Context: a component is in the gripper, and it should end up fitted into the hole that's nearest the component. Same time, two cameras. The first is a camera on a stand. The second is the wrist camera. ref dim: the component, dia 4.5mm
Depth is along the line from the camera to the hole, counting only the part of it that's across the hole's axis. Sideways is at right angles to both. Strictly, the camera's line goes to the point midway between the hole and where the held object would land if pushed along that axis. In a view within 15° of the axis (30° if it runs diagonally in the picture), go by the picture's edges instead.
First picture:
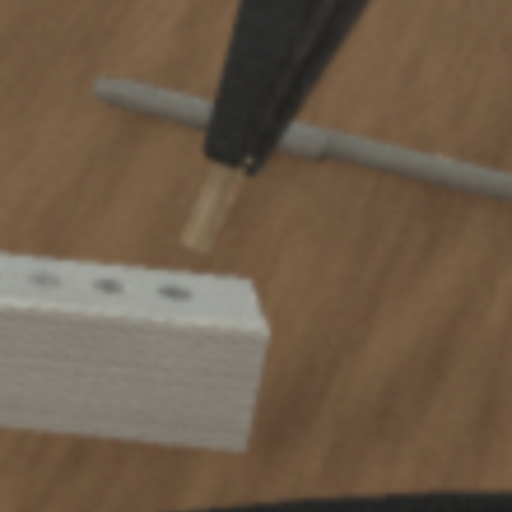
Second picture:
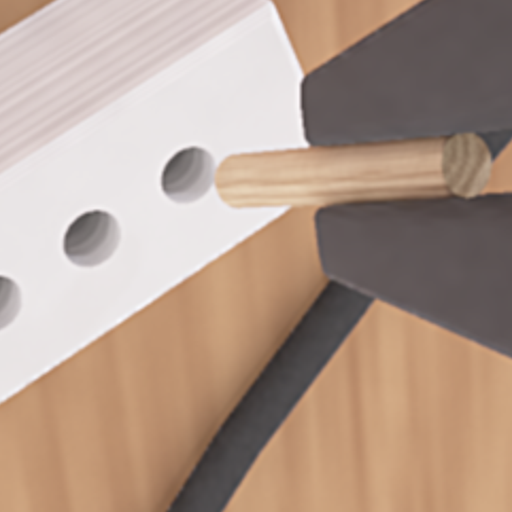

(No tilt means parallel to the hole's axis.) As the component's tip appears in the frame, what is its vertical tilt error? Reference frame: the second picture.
Tip tilted down
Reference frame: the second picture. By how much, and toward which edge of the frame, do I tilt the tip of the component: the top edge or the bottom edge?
21.8° toward the top edge
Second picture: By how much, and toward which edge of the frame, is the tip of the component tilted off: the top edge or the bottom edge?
21.8° toward the bottom edge
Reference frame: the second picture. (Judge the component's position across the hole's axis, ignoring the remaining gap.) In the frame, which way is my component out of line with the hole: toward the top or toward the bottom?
top
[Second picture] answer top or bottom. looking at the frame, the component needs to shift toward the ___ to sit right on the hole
bottom
